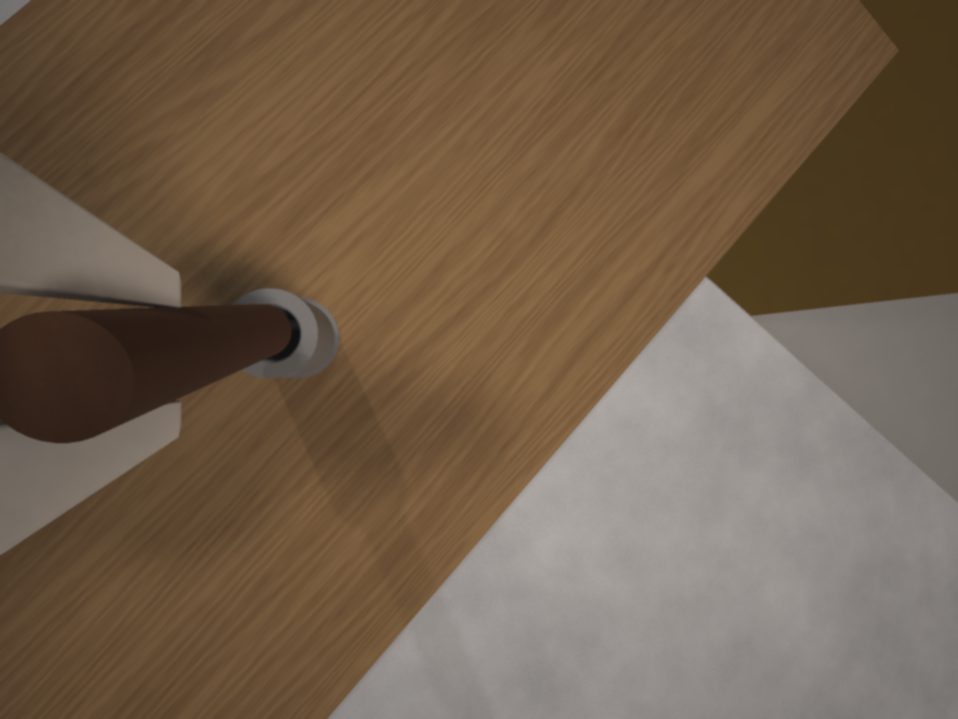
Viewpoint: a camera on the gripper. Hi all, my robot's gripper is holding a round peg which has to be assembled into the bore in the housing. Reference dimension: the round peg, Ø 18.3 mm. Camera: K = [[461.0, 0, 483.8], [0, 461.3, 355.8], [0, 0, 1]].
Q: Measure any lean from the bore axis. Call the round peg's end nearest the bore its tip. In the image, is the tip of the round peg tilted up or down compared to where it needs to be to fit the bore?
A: up
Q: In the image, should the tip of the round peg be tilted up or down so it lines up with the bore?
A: down
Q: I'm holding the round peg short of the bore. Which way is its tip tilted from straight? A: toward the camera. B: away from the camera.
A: B
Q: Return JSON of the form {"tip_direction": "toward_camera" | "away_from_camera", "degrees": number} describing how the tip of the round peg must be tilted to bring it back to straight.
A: {"tip_direction": "toward_camera", "degrees": 2}
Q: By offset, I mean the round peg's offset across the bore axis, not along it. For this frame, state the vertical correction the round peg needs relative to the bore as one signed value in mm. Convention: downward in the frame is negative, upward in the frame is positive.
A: -1 mm
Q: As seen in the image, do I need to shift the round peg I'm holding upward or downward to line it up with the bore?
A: downward
